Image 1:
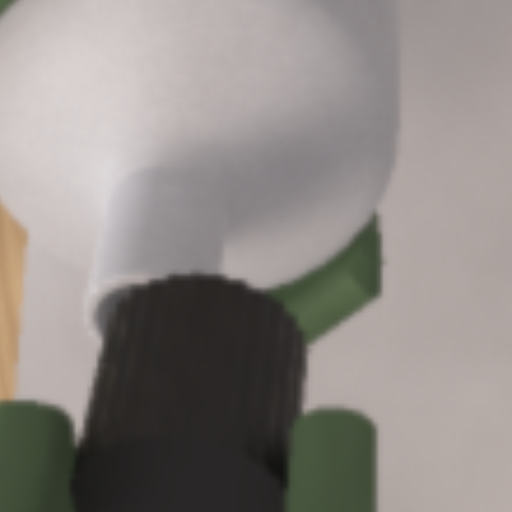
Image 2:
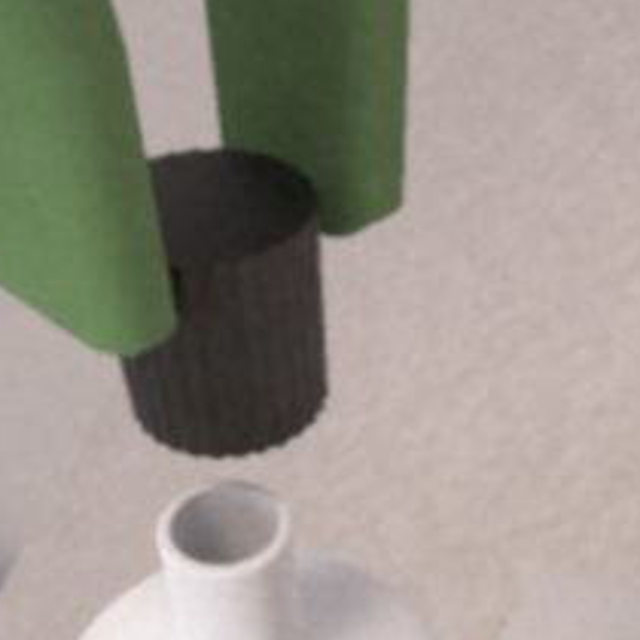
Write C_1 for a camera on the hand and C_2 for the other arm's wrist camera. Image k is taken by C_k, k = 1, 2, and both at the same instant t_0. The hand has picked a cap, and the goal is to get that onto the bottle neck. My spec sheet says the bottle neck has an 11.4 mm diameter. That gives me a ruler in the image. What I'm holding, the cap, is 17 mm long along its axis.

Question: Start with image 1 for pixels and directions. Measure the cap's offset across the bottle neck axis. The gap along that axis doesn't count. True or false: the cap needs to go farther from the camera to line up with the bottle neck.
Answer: True

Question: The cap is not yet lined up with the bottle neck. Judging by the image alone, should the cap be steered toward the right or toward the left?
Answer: Toward the left

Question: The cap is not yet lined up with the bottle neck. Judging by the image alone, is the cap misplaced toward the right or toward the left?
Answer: Toward the right

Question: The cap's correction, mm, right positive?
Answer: -5.2 mm
